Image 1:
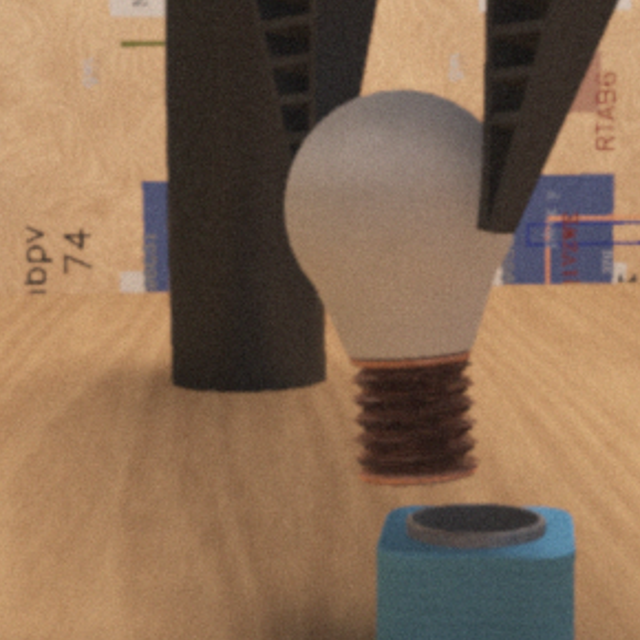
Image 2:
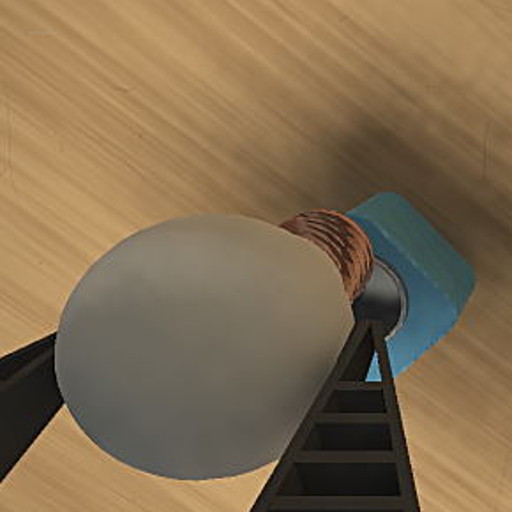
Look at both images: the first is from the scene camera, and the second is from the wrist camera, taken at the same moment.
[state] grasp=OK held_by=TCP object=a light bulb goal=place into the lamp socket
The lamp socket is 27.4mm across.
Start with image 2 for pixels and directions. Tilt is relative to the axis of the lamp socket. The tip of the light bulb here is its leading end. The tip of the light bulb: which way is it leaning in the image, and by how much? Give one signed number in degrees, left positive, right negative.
4°
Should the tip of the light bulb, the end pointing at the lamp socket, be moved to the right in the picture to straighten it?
Yes
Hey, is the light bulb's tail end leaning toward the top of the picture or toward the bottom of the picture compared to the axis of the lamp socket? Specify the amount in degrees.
up, 1 degree
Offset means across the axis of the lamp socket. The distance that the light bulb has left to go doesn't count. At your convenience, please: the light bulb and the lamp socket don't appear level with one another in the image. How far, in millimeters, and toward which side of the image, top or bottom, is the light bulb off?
Toward the top, 18 mm
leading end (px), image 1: [418, 475]
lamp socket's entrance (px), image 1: [475, 517]
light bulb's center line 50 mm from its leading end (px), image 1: [402, 233]
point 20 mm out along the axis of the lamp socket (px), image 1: [475, 426]
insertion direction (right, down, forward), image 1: [0.02, 0.98, 0.20]
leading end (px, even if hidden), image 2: [327, 255]
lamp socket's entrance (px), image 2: [354, 301]
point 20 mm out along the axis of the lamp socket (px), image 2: [325, 330]
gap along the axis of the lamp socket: 12 mm
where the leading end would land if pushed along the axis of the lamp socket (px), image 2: [345, 242]
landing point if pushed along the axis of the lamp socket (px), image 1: [418, 532]
